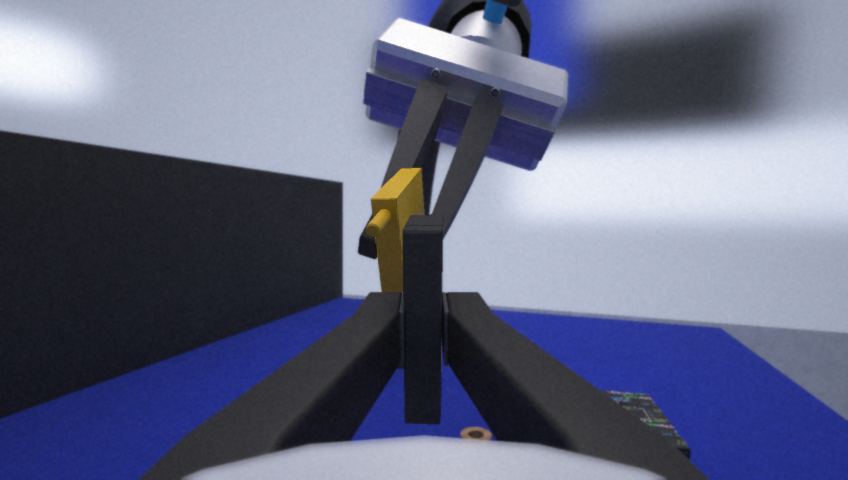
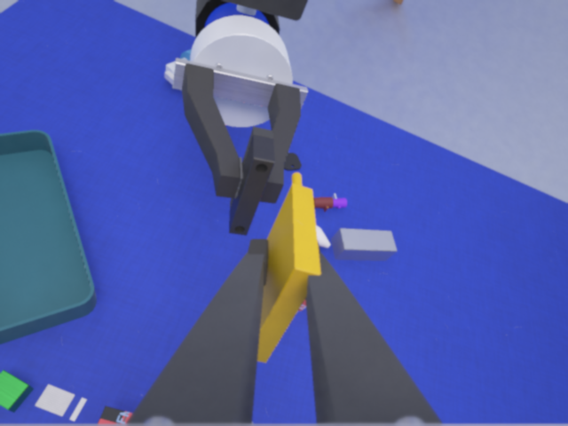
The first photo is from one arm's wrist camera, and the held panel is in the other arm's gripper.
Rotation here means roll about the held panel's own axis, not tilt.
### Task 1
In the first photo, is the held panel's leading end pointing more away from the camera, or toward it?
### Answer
toward
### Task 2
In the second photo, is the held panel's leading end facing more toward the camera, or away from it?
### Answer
away
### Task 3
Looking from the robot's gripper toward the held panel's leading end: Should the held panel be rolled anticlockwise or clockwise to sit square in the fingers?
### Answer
anticlockwise
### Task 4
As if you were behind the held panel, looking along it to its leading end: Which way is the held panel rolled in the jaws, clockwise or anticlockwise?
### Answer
clockwise
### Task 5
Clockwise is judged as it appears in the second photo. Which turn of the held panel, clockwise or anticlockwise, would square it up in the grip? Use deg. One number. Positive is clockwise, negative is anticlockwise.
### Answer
-20
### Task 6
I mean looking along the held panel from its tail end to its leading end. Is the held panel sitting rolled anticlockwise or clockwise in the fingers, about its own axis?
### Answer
clockwise
